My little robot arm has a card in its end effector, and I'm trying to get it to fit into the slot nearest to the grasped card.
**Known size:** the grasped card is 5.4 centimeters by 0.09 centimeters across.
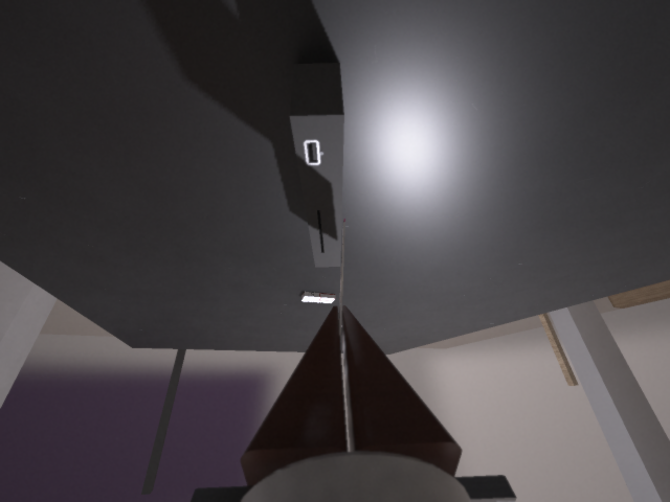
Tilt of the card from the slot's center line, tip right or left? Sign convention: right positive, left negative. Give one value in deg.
+5
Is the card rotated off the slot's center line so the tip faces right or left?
Right
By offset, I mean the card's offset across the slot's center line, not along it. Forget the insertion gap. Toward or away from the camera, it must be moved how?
Away from the camera
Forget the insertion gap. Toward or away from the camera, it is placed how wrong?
Too much toward the camera
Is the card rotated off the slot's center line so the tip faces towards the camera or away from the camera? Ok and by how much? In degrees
8° towards
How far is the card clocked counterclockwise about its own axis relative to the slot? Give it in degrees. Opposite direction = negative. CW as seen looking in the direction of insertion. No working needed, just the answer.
-1
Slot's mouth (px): (320, 234)
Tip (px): (343, 237)
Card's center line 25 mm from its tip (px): (341, 273)
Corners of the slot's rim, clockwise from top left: (317, 211), (319, 211), (323, 252), (321, 252)
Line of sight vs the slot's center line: 57°
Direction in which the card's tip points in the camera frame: [0.05, -0.93, 0.36]
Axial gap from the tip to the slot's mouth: 11 mm
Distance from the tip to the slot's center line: 20 mm
